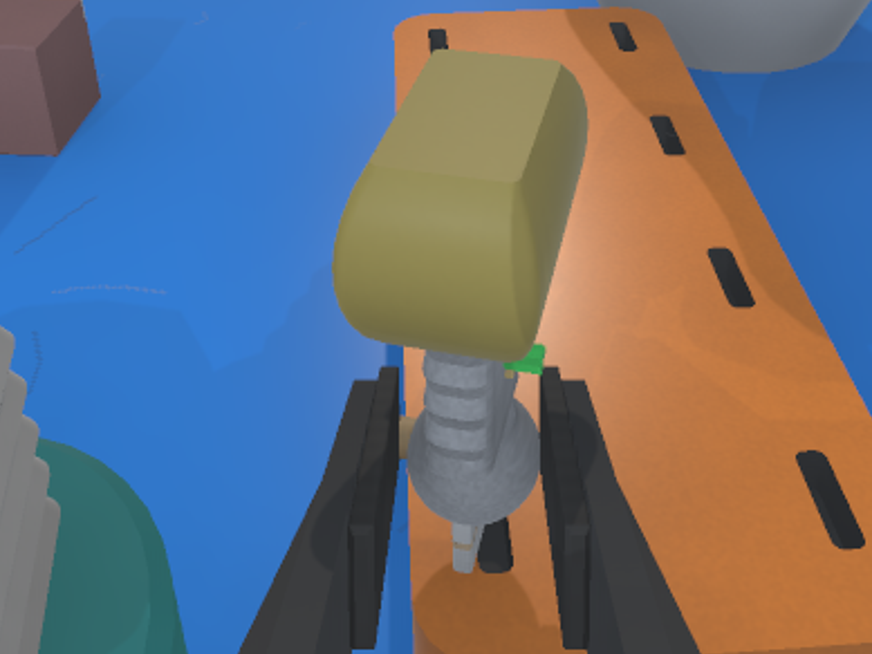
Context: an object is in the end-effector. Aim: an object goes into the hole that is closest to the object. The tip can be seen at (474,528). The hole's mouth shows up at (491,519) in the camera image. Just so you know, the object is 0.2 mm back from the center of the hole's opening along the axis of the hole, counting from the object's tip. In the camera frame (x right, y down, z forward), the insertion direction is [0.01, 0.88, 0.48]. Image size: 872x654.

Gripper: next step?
Roll the object 17 deg anticlockwise, as seen from its back end. Move the object 1.7 mm to the right and 1.2 mm away from the viewer. Then slide it straight in.

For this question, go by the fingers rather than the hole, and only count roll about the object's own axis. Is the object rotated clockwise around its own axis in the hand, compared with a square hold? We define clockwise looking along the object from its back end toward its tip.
yes

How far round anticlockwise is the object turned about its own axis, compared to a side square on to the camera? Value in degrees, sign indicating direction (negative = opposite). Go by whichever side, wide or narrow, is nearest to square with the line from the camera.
-13

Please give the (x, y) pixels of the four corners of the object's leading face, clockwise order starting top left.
(477,485), (494,488), (471,574), (453,570)

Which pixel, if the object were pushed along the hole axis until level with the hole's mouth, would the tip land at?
(474,529)

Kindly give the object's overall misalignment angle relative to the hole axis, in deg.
0 deg
